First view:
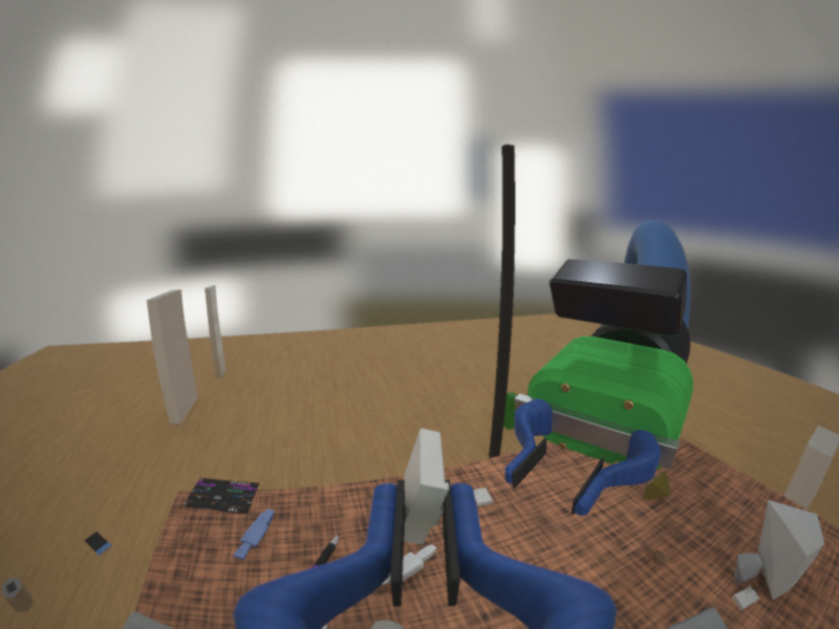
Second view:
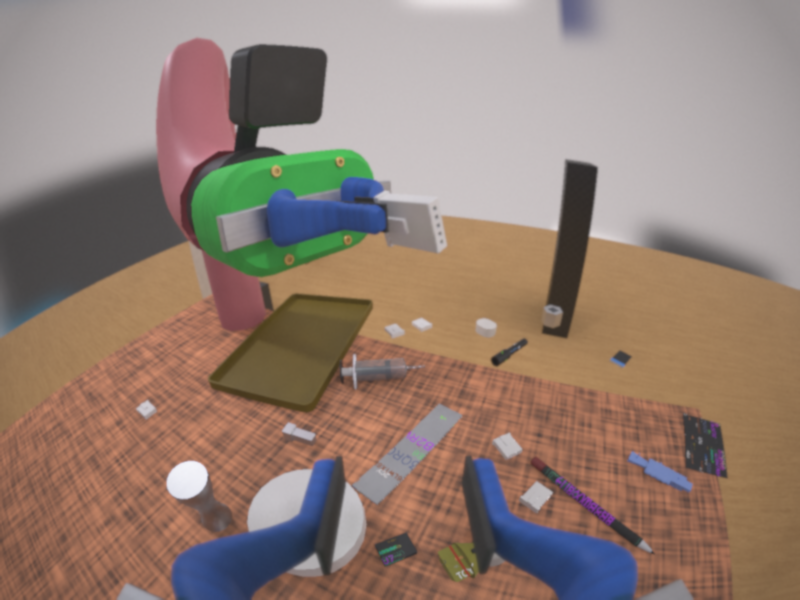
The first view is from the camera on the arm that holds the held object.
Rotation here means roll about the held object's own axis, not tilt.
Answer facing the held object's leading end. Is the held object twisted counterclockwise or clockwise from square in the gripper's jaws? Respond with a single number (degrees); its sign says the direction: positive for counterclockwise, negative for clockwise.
15

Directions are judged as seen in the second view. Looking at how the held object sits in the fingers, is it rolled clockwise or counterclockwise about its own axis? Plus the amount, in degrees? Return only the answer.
15 deg counterclockwise

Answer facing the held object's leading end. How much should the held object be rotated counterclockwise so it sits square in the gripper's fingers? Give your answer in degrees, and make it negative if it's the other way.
-15
